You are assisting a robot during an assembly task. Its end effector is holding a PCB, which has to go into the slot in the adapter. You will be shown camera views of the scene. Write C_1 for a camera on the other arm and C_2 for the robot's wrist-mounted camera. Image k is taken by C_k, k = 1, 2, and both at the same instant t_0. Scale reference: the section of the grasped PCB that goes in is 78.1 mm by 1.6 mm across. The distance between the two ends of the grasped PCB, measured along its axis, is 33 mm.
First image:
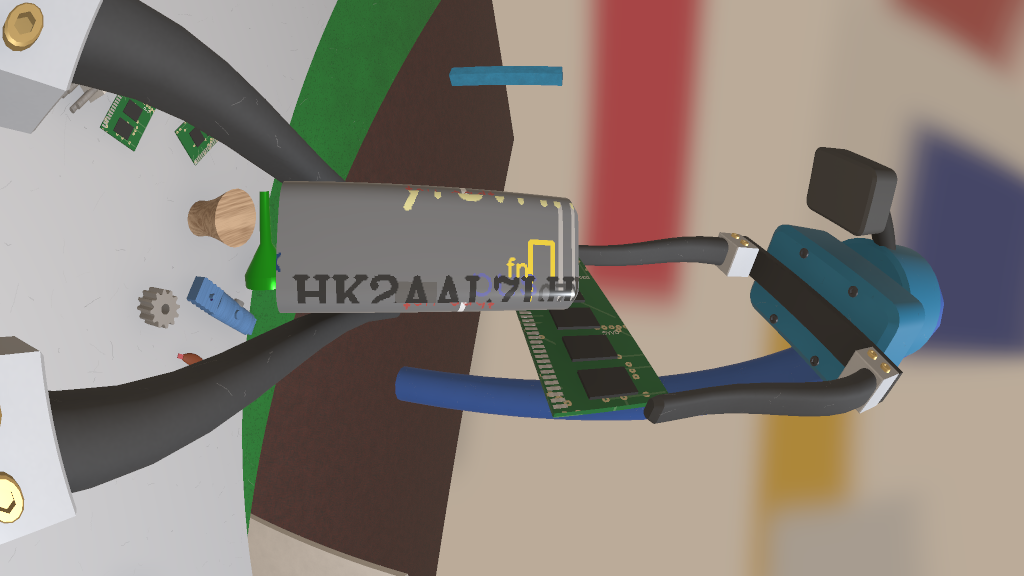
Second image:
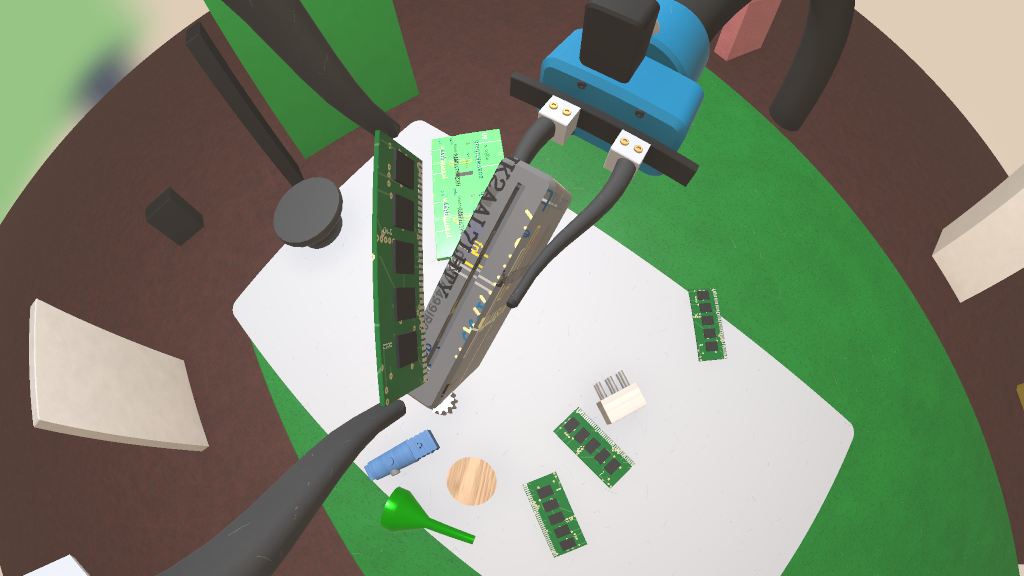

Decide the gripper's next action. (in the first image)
Swing the PCB's tail end 9° further from the camera, pivoting on its leading end. Turn it 32° clockwise, as seen from its tail end. Shift the PCB 15.7 mm toward the top of the picture and 2.1 mm nearer to the camera. Then guide it straight in.
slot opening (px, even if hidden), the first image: [498, 263]
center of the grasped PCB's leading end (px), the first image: [518, 316]
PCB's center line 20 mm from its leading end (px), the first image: [579, 315]
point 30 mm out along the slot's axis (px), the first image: [585, 266]
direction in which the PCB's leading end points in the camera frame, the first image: [-0.97, 0.00, -0.23]
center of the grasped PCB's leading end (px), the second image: [421, 269]
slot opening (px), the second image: [468, 285]
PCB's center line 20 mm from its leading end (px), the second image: [395, 267]
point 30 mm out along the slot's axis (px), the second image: [431, 299]
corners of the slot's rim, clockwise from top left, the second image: [517, 182], [525, 187], [427, 374], [421, 370]
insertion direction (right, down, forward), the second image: [0.25, -0.14, 0.96]
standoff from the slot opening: 7.3 mm
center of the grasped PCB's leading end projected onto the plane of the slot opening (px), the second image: [430, 267]
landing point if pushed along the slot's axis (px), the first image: [495, 317]
